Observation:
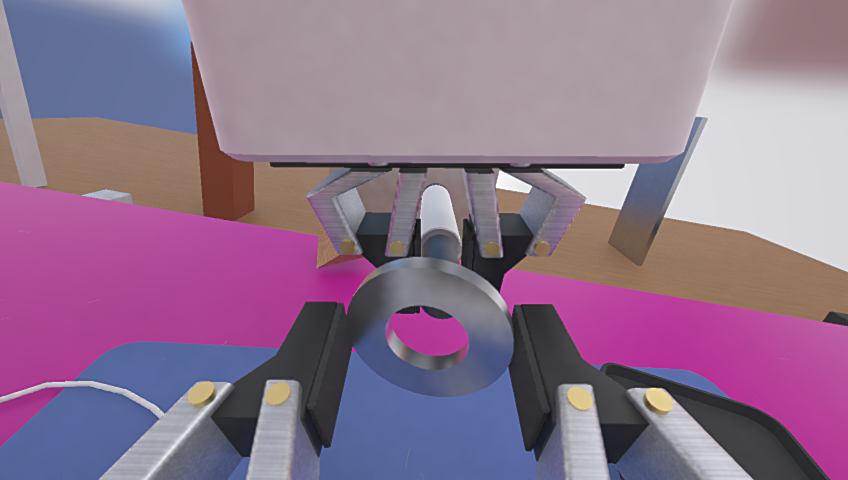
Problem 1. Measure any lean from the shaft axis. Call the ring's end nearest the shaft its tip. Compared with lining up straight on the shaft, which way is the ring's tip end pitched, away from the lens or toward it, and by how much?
Toward the lens, 7.8°
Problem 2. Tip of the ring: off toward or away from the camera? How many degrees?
Toward, 7.8°
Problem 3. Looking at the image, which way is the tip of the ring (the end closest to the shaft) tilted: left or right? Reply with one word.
right
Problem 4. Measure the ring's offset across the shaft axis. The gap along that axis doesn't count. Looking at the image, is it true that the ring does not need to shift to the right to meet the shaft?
No
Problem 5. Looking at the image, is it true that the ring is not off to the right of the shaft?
Yes
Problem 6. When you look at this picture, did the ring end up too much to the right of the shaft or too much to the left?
left
